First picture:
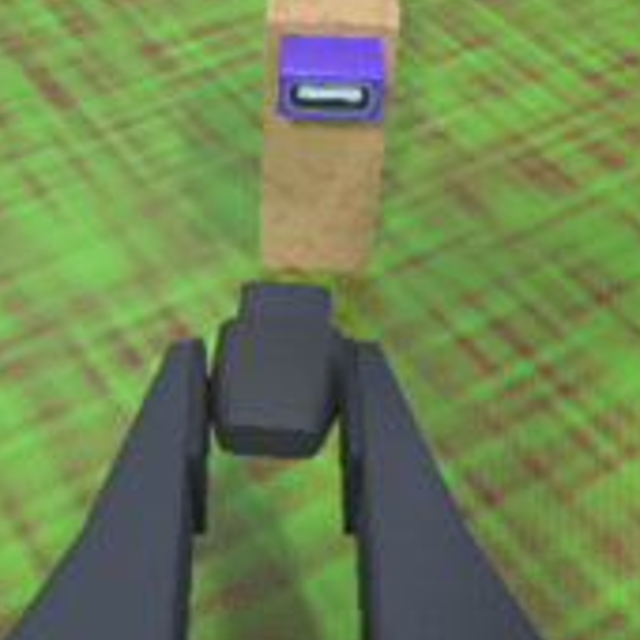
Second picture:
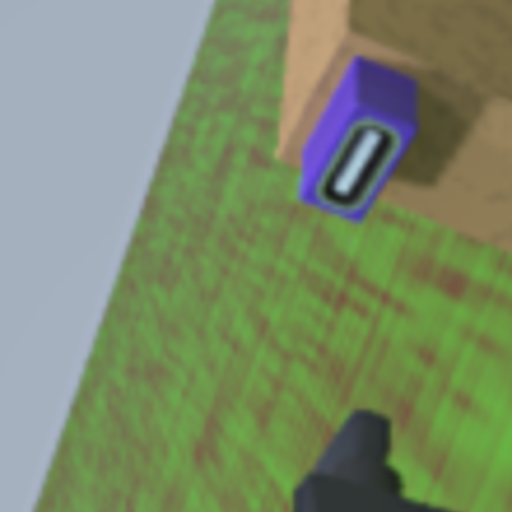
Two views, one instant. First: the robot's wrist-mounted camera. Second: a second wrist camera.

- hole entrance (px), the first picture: (329, 97)
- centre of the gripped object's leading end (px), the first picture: (286, 293)
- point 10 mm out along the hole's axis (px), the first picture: (329, 136)
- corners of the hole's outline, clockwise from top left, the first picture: (290, 81), (371, 85), (367, 112), (288, 108)
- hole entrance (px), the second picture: (357, 166)
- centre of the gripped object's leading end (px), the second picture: (353, 443)
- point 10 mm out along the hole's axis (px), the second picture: (355, 218)
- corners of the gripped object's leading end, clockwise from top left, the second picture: (355, 403), (397, 417), (350, 480), (311, 467)
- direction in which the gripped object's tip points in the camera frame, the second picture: [0.08, -0.80, 0.60]
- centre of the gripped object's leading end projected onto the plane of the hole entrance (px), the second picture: (360, 206)
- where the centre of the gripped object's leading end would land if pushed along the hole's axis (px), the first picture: (294, 111)
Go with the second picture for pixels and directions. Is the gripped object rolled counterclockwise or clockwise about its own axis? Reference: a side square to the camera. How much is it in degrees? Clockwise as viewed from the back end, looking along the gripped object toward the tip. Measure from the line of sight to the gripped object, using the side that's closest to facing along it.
21 degrees clockwise
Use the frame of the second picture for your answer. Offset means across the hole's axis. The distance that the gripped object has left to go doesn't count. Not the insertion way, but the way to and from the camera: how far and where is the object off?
6 mm too far from the camera
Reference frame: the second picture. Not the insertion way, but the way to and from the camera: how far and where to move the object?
6 mm closer to the camera
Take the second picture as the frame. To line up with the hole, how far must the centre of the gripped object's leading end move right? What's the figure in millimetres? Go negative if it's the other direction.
-1
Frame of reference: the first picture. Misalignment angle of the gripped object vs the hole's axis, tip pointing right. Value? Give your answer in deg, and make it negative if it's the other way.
3
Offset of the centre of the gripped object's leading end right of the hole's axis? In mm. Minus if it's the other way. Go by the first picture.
-6
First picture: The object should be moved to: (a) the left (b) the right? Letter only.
b
